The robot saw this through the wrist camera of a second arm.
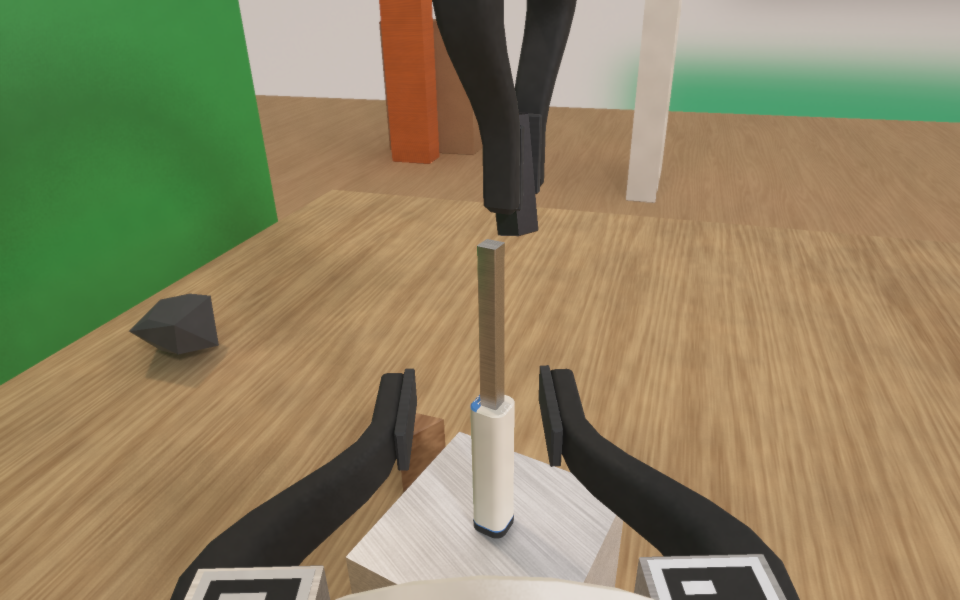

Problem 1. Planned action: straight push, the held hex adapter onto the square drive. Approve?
No. Swing the held hex adapter's rear end 6.0 deg to the right and 6.9 deg toward the viewer, pivoting on its leading end. Move the held hex adapter 8 mm to the left and 4 mm away from the viewer. Then guide it straight on.
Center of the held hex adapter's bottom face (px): x=517, y=230
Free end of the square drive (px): x=490, y=244
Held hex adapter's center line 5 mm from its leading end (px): x=515, y=213
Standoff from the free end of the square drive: 6 mm
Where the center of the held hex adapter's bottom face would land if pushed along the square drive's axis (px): x=517, y=249
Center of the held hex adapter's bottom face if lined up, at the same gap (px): x=490, y=225
